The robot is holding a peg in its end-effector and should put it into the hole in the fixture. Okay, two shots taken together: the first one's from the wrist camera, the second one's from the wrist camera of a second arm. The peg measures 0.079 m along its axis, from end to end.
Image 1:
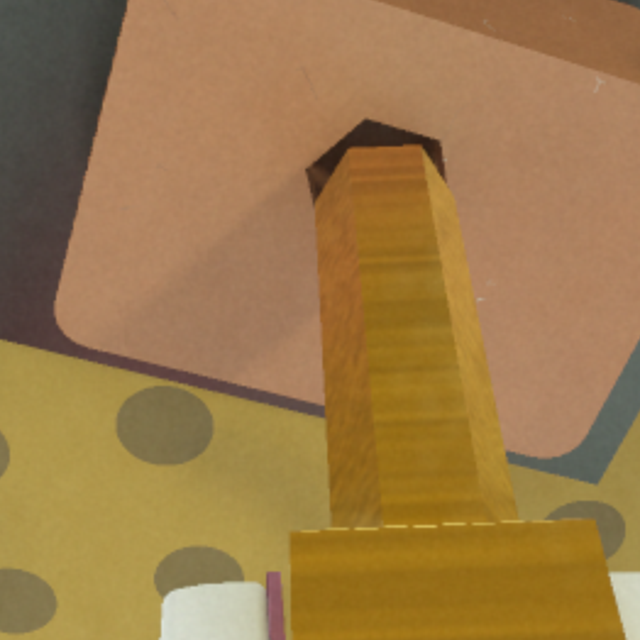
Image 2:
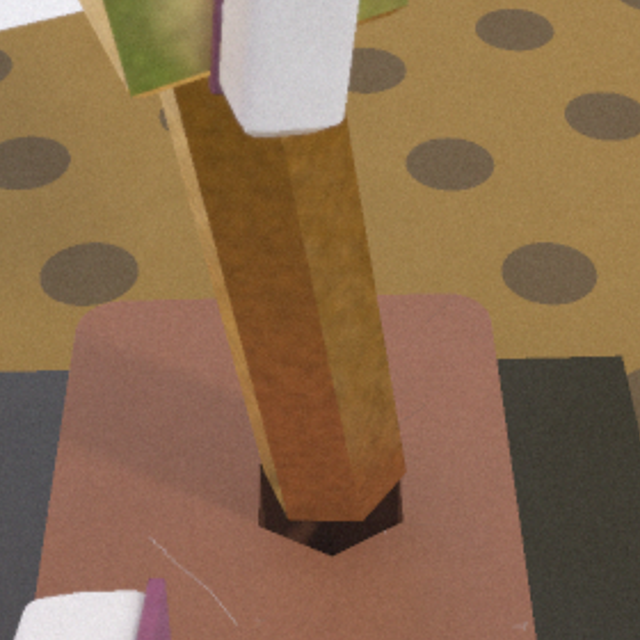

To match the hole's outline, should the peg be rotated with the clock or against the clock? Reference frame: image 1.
with

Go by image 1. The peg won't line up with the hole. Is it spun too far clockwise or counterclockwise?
It's spun 20° too far counterclockwise.

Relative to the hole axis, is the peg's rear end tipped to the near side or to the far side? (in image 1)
Far side

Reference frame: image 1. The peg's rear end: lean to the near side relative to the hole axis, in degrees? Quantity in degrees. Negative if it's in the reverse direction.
-7

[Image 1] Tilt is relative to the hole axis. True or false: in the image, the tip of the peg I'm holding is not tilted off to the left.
True

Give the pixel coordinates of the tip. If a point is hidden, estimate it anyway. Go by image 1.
(383, 196)

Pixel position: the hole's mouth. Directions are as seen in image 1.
(379, 190)

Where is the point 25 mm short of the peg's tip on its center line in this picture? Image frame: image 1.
(403, 350)

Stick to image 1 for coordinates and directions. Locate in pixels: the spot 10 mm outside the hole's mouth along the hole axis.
(388, 233)

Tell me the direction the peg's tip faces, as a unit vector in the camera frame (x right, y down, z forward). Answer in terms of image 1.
[-0.02, -0.67, 0.74]

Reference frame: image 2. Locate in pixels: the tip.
(335, 475)

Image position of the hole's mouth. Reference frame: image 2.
(330, 492)

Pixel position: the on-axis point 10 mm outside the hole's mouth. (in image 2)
(328, 423)

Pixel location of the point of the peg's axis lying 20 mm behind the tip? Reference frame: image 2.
(303, 331)

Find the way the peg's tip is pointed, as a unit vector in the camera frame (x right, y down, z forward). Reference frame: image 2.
[0.09, 0.68, 0.72]

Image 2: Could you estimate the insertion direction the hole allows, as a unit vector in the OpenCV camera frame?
[-0.03, 0.71, 0.71]

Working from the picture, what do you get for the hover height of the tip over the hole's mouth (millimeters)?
2.6

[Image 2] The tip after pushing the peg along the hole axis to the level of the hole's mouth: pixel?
(336, 492)

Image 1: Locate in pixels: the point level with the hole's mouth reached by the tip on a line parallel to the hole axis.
(381, 185)
